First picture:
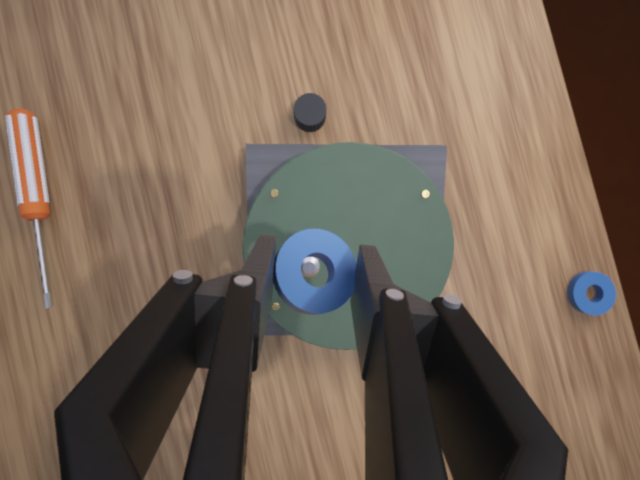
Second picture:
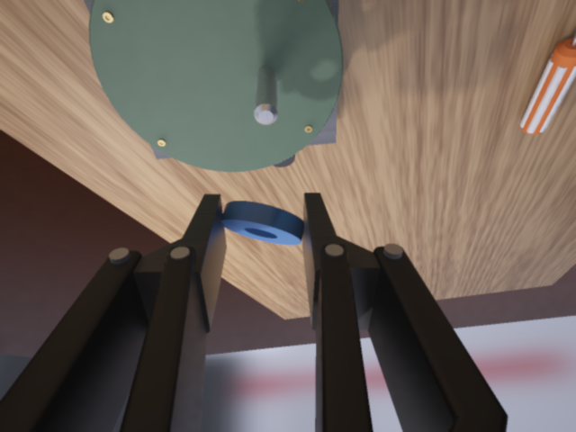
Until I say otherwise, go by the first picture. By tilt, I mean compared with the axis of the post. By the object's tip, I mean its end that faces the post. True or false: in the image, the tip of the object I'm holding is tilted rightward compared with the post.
False
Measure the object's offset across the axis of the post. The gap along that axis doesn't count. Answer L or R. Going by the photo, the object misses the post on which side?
R
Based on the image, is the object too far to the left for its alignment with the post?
No
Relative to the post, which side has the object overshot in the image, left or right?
Right
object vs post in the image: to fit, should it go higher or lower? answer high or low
low
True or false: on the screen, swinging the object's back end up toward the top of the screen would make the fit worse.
True
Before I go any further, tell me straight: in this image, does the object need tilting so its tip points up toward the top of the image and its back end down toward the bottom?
Yes
